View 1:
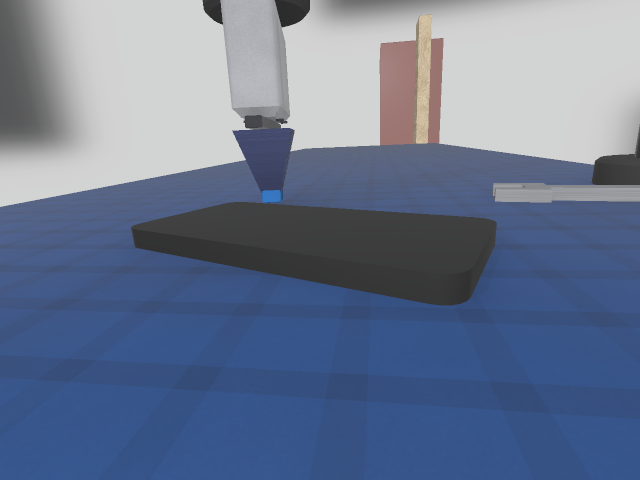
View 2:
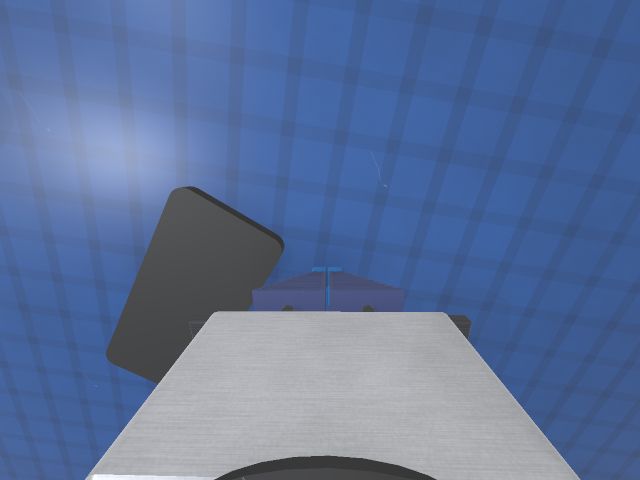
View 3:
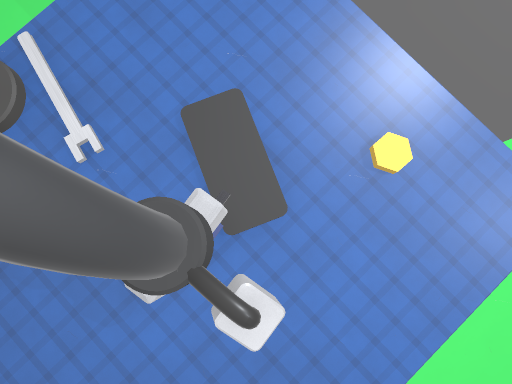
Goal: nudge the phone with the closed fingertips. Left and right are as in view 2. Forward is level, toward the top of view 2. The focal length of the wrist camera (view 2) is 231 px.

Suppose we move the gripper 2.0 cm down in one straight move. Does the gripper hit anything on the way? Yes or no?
Yes
